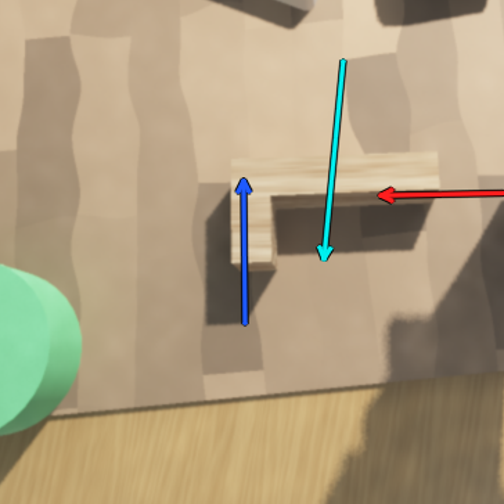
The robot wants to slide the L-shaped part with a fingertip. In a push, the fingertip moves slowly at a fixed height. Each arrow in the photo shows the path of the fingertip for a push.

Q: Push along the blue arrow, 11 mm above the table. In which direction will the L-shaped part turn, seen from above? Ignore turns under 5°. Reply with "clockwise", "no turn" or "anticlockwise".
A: clockwise
